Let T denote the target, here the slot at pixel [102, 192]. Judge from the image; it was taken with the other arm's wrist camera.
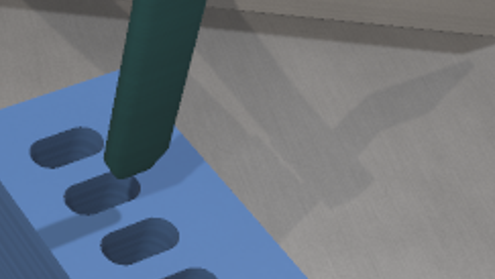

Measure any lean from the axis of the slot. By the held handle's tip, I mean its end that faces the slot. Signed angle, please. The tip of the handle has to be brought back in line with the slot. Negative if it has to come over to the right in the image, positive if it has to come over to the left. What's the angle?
3°

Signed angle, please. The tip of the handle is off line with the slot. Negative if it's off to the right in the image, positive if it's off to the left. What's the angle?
-3°

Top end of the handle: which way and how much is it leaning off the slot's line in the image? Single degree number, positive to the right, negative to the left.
-3°

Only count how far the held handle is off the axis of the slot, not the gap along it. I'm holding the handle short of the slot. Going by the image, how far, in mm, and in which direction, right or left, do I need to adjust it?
3.4 mm, left

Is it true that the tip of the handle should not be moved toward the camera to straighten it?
No

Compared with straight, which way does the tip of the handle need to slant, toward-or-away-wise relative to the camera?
Toward the camera

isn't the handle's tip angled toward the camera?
no

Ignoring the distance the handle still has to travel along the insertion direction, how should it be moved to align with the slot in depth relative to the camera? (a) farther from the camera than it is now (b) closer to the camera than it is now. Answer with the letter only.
a

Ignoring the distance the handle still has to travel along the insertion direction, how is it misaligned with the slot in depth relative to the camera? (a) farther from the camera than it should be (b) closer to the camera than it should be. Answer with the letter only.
b

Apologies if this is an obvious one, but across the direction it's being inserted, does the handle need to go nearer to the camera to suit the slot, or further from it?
further
